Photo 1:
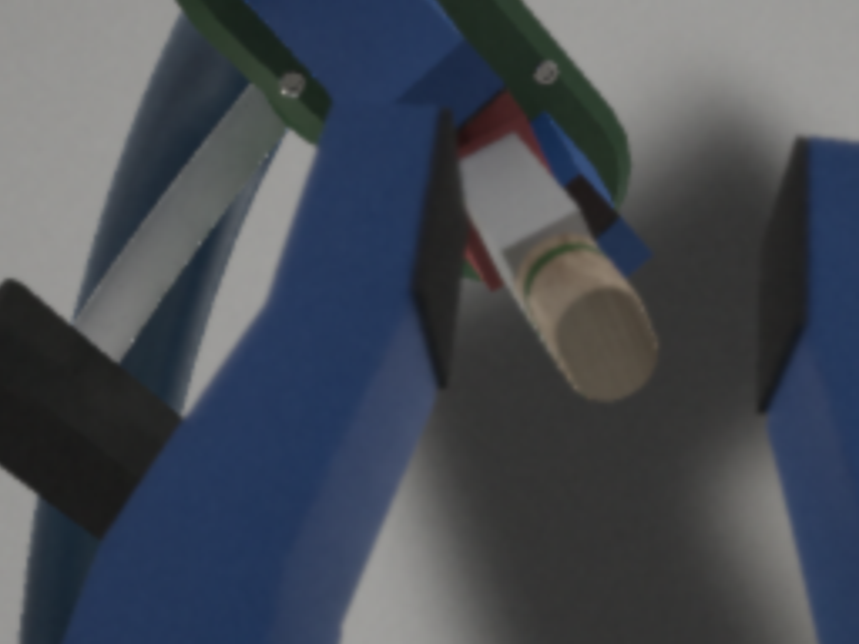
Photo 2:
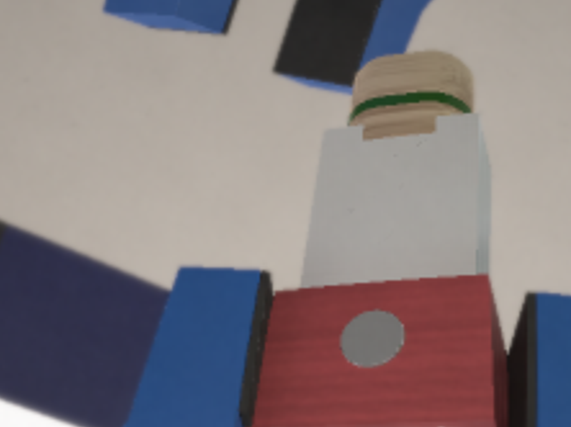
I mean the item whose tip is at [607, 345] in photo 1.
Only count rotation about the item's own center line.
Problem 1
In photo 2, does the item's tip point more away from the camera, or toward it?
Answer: Away

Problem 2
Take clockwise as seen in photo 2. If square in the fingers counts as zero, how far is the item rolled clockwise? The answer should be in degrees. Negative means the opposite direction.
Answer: -15.4
